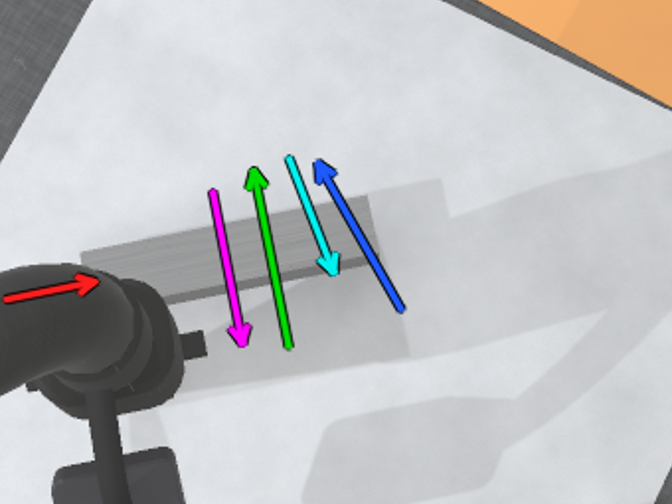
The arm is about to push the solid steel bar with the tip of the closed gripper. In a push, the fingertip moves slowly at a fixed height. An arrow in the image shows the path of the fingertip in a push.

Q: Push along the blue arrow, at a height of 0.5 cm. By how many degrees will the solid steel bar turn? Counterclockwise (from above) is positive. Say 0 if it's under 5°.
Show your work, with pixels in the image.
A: The push goes from (401, 309) to (318, 163).
In the image, it goes mostly up.
The center of mass is at (231, 257). Projected to the push's height, it's at (232, 261).
The push's line passes right of the center of mass.
Pushing up, right of the center of mass, turns it counterclockwise.
Answer: 42
